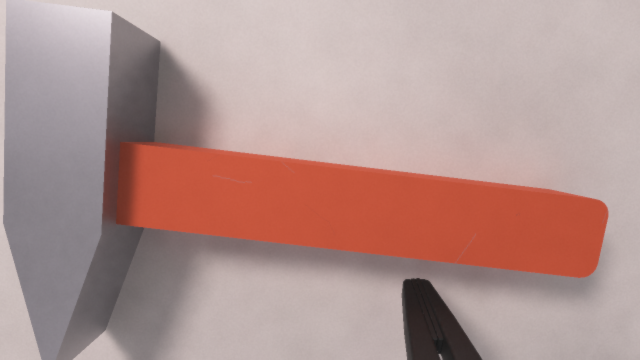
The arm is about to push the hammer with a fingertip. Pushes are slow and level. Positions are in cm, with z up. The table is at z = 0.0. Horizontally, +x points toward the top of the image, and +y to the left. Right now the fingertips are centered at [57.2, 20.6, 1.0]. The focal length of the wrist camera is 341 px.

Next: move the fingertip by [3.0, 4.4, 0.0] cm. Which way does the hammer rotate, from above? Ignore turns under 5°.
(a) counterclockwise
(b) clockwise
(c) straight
a

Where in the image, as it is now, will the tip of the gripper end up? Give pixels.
[284, 197]

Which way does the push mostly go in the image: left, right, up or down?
left

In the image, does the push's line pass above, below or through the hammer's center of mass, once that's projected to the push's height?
Above it
